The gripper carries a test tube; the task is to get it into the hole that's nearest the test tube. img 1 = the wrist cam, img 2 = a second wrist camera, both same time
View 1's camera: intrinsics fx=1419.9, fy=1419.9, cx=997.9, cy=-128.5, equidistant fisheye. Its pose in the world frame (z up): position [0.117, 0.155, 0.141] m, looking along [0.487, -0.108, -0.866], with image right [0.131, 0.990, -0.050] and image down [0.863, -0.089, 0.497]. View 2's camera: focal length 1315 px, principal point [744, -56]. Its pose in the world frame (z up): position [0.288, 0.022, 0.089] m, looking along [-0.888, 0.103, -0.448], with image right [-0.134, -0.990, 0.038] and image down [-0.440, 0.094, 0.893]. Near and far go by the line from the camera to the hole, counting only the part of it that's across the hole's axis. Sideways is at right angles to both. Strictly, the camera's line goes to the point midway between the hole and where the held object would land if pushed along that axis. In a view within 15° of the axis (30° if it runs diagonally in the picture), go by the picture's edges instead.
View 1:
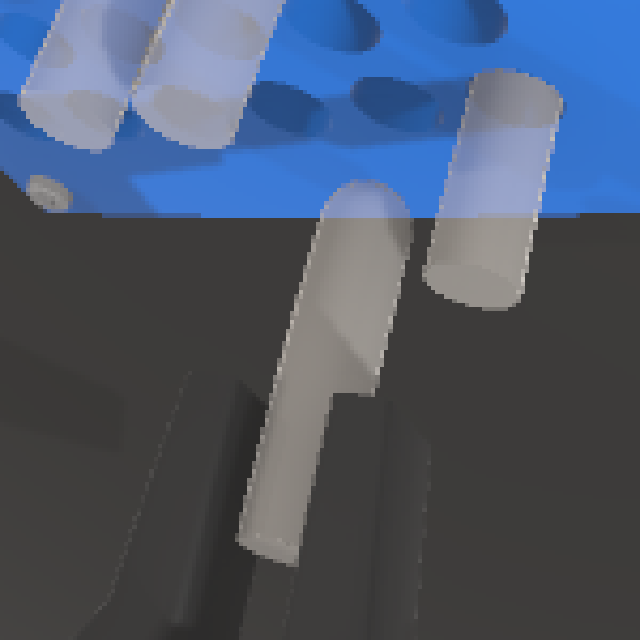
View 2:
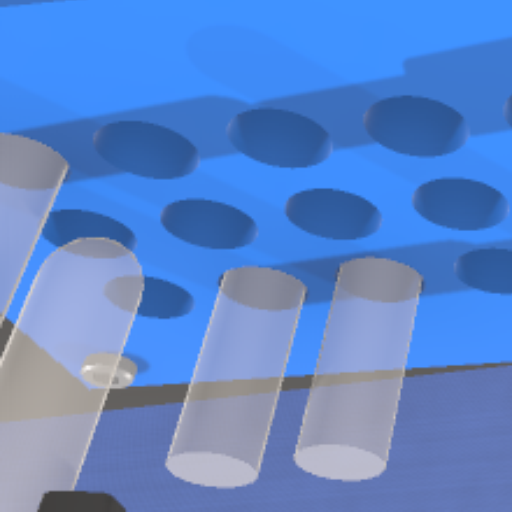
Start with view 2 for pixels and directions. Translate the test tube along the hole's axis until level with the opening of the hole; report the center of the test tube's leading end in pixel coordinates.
[140, 154]
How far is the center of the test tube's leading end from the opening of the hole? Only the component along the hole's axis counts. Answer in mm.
9.0 mm
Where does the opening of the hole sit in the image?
[147, 150]
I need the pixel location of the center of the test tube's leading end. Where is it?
[105, 244]
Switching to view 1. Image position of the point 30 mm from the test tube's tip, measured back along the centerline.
[295, 516]
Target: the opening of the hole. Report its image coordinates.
[396, 104]
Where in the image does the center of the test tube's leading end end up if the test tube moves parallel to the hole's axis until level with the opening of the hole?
[402, 102]
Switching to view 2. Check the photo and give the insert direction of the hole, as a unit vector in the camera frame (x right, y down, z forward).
[0.01, -0.73, 0.69]
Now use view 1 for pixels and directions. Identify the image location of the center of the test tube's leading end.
[377, 188]
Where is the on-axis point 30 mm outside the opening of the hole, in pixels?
[313, 412]
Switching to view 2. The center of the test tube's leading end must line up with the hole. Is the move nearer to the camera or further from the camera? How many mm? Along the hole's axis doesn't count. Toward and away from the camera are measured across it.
nearer, 0.8 mm
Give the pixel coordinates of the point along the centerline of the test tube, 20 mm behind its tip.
[11, 488]
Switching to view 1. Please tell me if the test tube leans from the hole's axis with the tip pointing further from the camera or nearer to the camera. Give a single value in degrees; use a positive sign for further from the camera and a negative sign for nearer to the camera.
0
